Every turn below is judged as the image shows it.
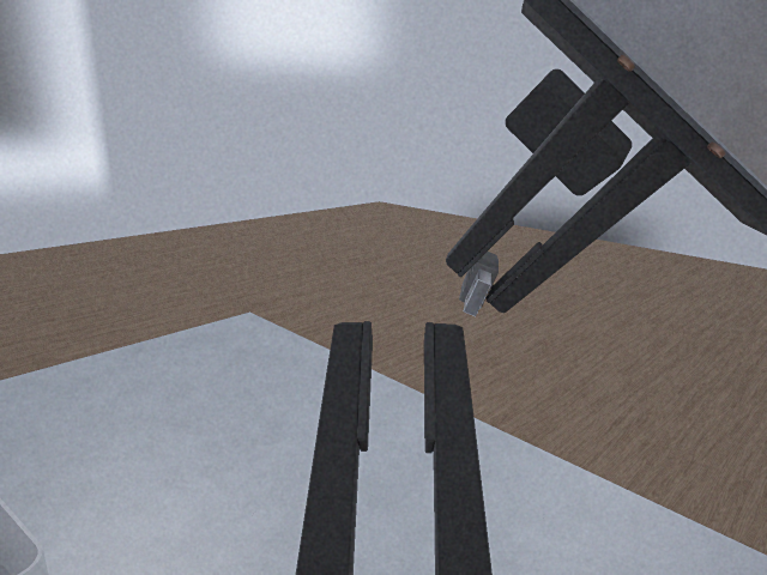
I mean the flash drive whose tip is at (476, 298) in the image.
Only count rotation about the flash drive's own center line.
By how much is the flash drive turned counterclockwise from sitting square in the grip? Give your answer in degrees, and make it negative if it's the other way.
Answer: +19.8
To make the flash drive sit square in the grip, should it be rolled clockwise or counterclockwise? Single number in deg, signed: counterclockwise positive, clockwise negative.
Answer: -19.8
